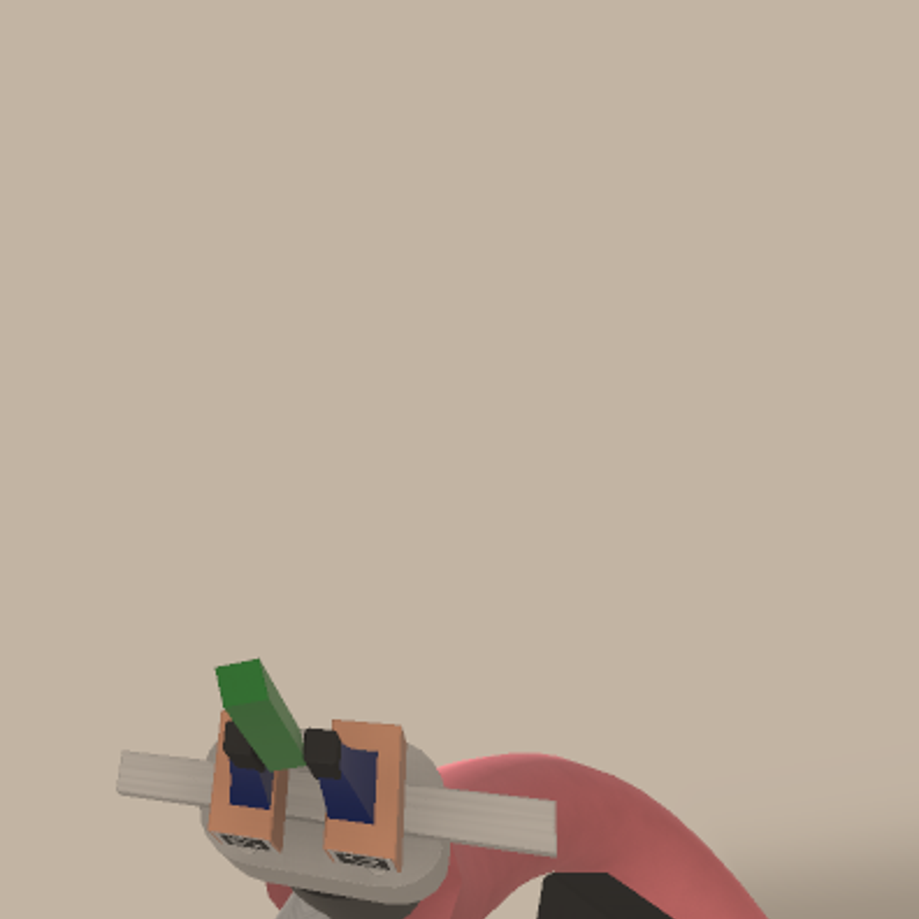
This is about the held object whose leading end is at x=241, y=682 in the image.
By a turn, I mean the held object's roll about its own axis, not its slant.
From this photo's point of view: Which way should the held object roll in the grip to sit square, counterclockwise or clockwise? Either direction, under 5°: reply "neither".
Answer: clockwise
